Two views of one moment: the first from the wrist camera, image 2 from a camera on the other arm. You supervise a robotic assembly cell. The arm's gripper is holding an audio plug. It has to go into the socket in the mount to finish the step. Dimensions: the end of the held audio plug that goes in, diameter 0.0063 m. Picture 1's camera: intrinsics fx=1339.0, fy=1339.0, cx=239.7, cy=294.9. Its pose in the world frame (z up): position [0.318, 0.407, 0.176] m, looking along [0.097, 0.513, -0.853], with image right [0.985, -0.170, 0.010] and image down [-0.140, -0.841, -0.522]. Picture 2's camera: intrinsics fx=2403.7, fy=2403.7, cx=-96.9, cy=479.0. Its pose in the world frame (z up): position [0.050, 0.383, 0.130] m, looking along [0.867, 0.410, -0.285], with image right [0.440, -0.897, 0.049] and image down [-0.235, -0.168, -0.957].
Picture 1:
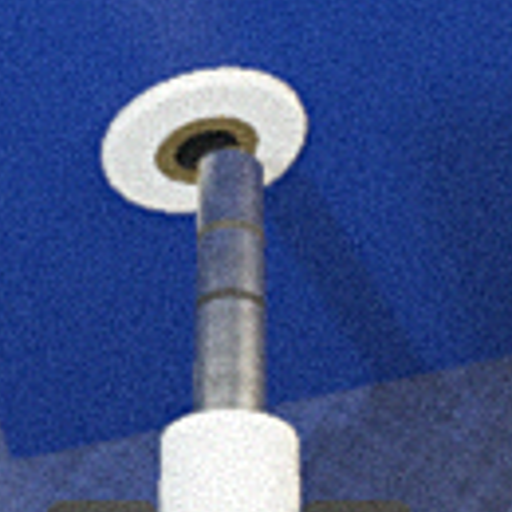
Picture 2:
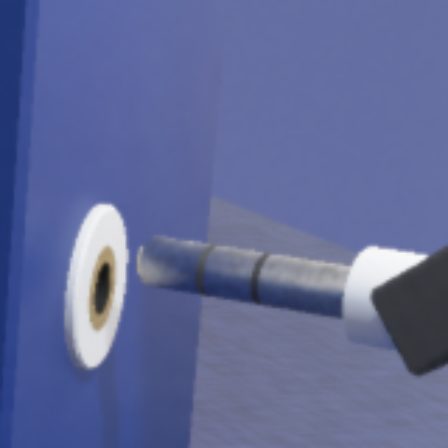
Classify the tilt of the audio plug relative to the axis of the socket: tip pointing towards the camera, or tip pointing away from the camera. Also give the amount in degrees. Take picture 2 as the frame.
Away, 13°
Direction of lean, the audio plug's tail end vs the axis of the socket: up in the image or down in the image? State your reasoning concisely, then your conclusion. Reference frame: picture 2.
Tip at (145, 259)
20 mm back along its center line: (288, 283)
If it were straight, that would be at (302, 279)
The difference has a component of 5.9 px down in the image
At about 8.25 px/mm, that's 5.9 / 8.25 = 0.7 mm
Its tail end leans asin(0.7 / 20) = 2° that way, so its tip points up in the image
Answer: Down
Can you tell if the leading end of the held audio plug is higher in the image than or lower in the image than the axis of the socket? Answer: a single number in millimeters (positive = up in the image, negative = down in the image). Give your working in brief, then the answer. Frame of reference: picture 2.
Tip at (145, 259), socket at (102, 288)
Gap along the axis ≈ 5.0 mm
Pushed straight in, it lands at (107, 255)
Its miss has a component of 33.8 px up in the image
Scale that way ≈ 7.95 px/mm
Offset = 33.8 / 7.95 = 4.3 mm
Answer: 4.3
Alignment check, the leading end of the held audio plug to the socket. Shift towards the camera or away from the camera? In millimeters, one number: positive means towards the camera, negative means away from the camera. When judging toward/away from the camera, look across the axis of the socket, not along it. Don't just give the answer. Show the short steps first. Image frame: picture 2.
Picture 2: tip at (145, 259), socket at (102, 288)
Picture 1: tip at (231, 162), socket at (206, 150)
Let g be the gap along the axis, d the offset away from picture 2's camera, and s the offset downward in picture 2
s ≈ -4.3 mm
In picture 2 it looks 4.9 mm out along the axis: 0.96 g + 0.29 d = 4.9
In picture 1 it looks 1.9 mm across the axis (right is positive): 0.93 d - 0.36 s = 1.9
Solving: g = 5.0 mm, d = 0.4 mm
Answer: 0.4
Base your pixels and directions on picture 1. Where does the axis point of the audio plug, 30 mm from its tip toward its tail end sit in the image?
(229, 442)
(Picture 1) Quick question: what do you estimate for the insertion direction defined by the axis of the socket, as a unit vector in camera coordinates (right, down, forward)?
[-0.23, -0.83, 0.51]
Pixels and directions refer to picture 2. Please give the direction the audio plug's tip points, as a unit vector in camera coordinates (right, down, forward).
[-0.81, -0.19, 0.56]
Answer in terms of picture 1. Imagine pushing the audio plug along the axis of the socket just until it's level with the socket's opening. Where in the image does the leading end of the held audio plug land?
(219, 123)
